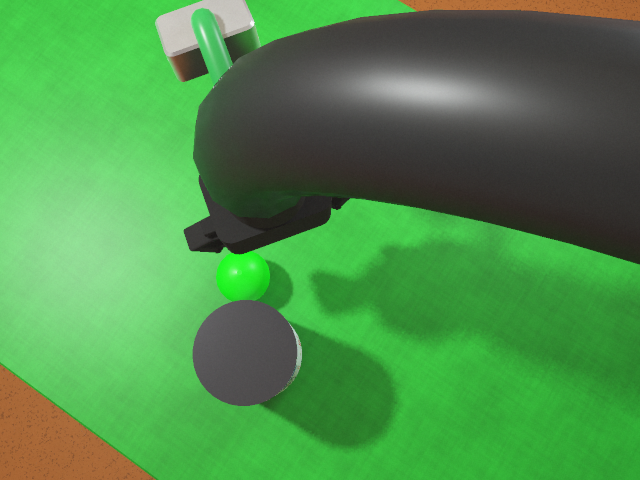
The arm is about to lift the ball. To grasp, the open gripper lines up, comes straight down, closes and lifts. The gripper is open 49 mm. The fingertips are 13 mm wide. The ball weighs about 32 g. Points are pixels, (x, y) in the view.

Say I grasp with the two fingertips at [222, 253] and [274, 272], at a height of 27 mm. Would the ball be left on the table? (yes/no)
no
